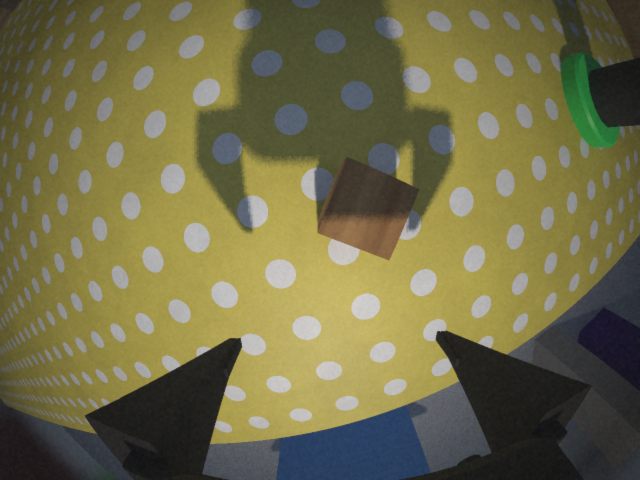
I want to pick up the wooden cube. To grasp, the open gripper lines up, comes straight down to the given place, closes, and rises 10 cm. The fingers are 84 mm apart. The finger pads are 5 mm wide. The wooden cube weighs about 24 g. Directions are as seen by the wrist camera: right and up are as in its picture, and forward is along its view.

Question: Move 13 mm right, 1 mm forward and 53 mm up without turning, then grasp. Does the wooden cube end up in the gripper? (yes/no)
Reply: no

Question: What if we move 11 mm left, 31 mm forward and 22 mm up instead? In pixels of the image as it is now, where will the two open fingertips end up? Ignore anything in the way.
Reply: [237, 279] and [395, 277]

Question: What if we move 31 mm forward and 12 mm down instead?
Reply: [259, 340] and [411, 335]

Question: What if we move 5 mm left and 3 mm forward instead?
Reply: [232, 338] and [422, 334]

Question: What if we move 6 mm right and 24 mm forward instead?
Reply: [266, 325] and [427, 319]

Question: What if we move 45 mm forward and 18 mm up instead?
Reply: [262, 284] and [406, 281]

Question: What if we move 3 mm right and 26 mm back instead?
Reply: [228, 370] and [471, 357]
